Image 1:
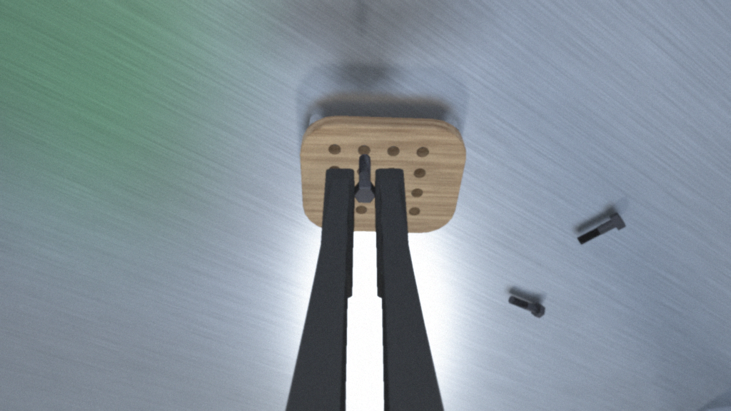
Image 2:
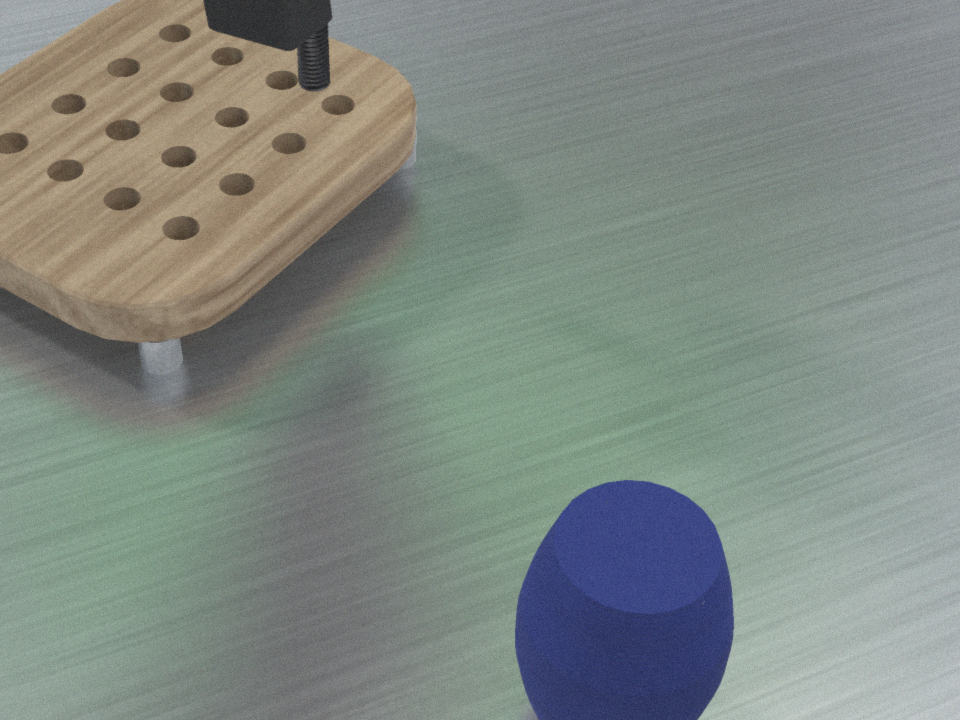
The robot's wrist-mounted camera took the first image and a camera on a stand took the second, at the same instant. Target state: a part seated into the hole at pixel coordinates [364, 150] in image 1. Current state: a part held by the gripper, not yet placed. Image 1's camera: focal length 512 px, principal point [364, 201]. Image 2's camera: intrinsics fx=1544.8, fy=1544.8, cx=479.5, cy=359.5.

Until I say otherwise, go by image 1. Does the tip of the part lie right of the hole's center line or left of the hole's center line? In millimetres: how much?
right, 0.2 mm
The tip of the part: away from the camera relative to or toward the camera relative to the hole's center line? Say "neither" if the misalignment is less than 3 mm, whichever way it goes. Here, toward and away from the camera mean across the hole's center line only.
toward
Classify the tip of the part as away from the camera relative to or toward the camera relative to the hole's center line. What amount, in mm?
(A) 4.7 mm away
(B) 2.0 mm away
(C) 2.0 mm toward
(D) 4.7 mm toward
D
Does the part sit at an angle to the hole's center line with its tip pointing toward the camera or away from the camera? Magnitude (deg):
0°
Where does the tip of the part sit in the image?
[364, 158]
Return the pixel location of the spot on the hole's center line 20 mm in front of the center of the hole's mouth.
[364, 185]
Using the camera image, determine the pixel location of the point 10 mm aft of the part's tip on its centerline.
[364, 176]
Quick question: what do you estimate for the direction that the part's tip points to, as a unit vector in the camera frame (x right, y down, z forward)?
[0.00, -0.65, 0.76]
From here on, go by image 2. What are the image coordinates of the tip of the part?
[314, 83]
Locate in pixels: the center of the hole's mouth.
[289, 143]
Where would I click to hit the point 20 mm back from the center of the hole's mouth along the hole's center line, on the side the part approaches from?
[281, 9]
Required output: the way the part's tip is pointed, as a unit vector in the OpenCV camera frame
[-0.04, 0.71, 0.71]
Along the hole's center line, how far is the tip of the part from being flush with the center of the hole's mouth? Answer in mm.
11.4 mm
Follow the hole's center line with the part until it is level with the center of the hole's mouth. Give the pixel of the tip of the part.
[317, 156]
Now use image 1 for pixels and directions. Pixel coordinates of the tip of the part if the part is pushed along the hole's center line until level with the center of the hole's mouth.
[364, 139]
